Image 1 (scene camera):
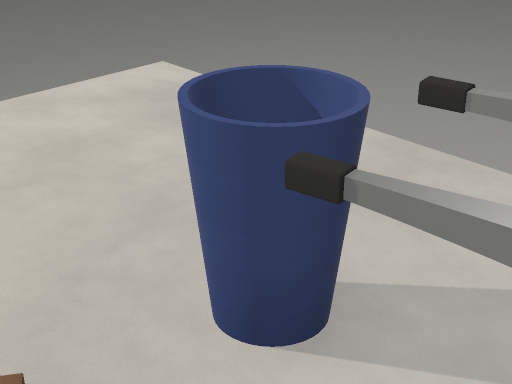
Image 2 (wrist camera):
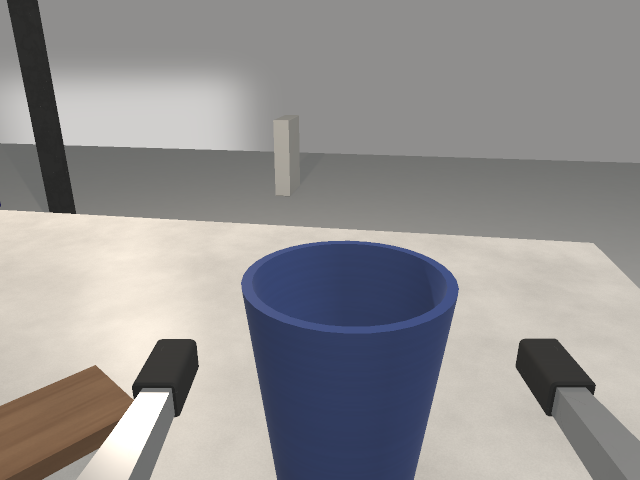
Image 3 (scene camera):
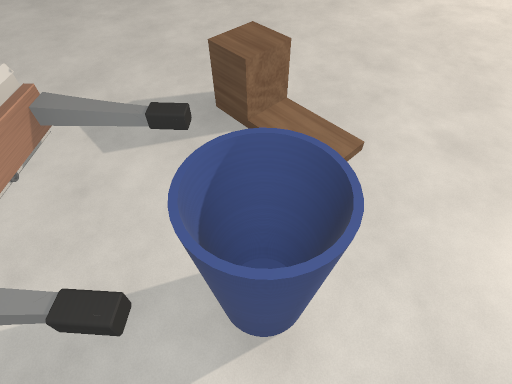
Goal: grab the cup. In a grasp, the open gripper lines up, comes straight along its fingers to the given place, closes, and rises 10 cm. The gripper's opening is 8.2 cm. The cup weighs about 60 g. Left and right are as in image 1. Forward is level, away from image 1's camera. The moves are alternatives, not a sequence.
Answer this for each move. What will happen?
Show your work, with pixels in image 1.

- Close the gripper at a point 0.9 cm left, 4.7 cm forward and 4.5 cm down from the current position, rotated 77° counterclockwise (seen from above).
Open fingertips: (258, 155) and (399, 218)
Their height above the table: 4.7 cm
Way in: clear.
Between the pads: nothing. They close 0.3 cm short of it.
Answer: The fingers miss it, and close on air.

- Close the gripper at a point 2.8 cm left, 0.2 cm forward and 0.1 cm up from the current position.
Open fingertips: (210, 157) and (344, 88)
Their height above the table: 9.3 cm
Way in: a finger hits the cup at (360, 84).
Answer: A finger hits the cup on the way in.
